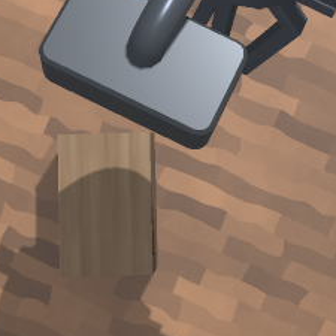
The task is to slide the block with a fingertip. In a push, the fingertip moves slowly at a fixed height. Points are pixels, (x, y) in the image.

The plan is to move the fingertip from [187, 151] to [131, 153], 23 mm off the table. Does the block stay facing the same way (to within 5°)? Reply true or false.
false
